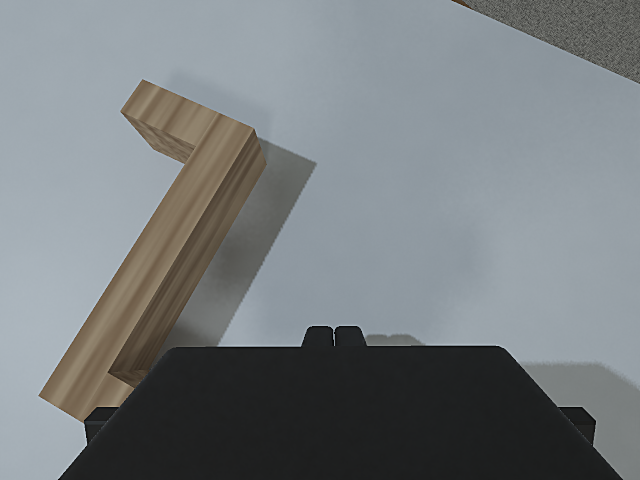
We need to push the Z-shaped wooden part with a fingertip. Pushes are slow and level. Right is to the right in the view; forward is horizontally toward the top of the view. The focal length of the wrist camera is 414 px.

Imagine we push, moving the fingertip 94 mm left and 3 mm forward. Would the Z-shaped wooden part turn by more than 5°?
Yes.
